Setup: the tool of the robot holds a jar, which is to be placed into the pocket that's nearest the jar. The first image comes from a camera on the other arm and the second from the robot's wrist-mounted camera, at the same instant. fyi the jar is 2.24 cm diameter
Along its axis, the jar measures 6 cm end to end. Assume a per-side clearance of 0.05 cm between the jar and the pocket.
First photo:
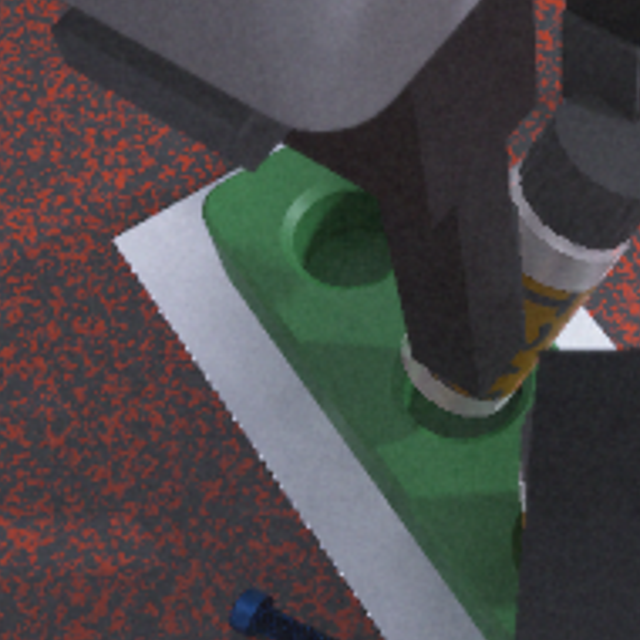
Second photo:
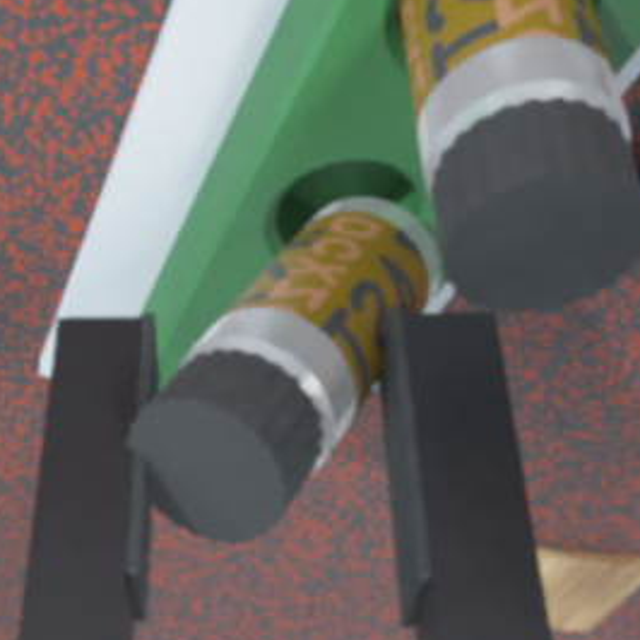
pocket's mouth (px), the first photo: (461, 379)
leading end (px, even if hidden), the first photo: (452, 372)
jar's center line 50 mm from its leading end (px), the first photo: (583, 190)
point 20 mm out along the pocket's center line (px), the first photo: (453, 326)
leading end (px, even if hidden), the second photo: (372, 259)
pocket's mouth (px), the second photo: (348, 225)
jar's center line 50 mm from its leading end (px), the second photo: (238, 428)
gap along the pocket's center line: 8.7 mm
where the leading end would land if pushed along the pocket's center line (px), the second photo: (368, 220)
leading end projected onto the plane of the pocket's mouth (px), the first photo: (456, 394)

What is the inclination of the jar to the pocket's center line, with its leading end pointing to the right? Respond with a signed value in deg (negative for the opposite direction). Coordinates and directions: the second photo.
+21.6

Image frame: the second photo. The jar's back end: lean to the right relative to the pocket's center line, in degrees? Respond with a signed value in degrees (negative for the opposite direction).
-21.6

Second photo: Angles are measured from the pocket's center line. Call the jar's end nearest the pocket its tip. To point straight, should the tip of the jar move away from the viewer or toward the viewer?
toward
